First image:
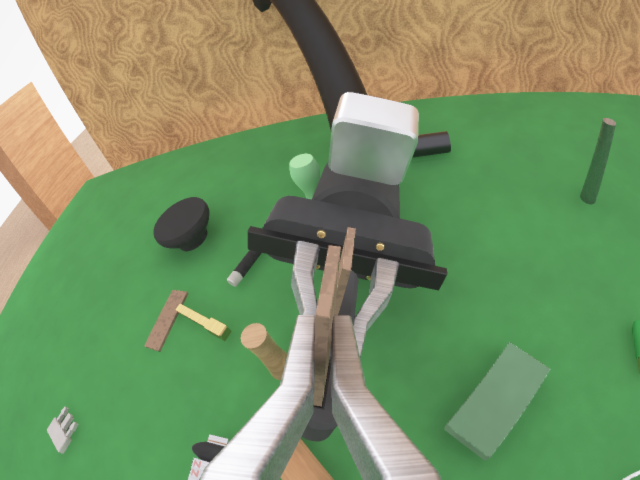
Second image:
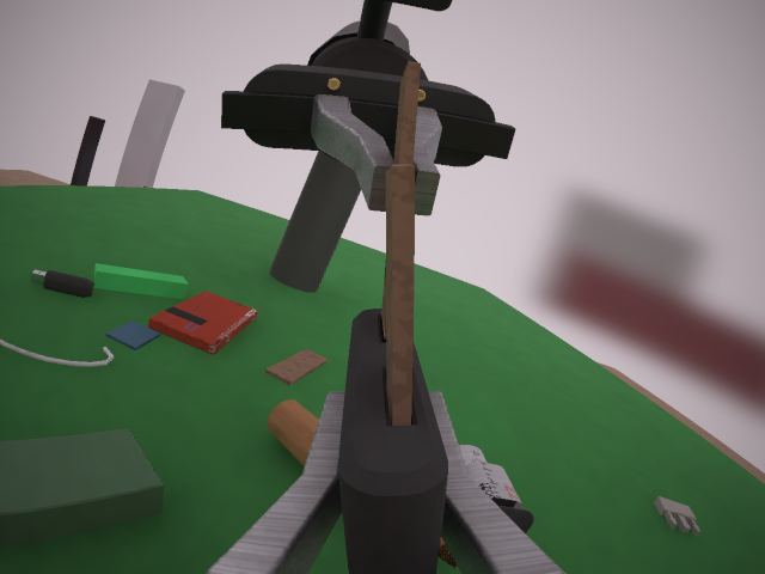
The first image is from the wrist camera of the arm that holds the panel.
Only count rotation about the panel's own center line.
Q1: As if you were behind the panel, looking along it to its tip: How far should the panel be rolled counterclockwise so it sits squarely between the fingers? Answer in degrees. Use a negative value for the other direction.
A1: 7.6
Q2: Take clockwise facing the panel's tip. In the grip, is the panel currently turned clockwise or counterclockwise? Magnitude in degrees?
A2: counterclockwise, 7.6°
